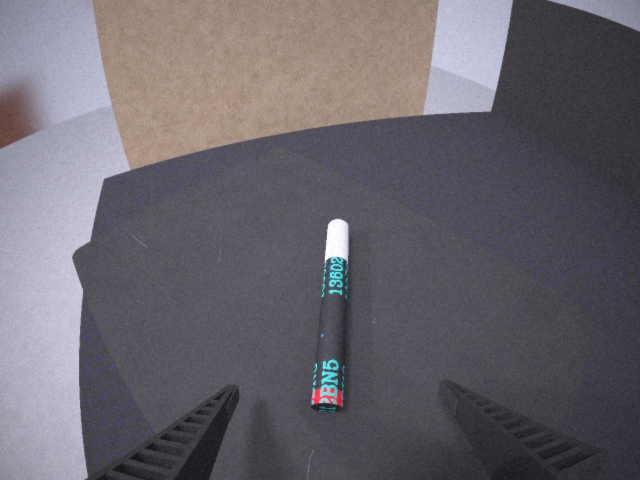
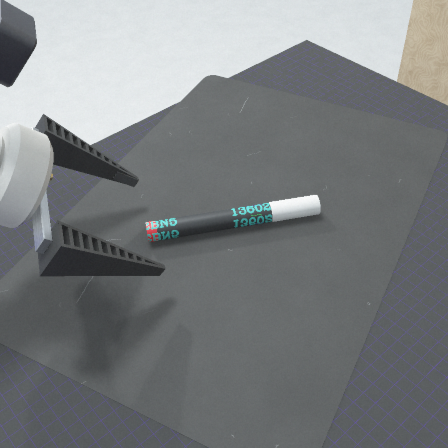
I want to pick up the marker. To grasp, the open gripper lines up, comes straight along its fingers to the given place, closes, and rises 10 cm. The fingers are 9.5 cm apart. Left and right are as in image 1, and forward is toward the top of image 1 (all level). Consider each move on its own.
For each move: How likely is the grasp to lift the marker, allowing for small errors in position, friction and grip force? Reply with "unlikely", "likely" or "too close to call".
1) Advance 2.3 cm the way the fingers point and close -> likely
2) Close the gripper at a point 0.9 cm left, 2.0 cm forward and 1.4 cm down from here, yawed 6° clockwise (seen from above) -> likely
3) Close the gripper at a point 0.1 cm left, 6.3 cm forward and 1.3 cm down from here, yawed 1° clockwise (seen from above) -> likely
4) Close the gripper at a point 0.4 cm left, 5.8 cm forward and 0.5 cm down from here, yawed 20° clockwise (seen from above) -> unlikely
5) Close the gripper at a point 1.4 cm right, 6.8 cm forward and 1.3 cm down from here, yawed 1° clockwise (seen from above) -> likely
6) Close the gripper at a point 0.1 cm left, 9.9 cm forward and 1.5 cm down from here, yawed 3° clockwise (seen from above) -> likely
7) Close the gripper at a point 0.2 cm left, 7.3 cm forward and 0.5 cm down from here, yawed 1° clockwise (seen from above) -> unlikely
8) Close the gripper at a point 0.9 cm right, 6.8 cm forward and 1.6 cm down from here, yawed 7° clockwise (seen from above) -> likely
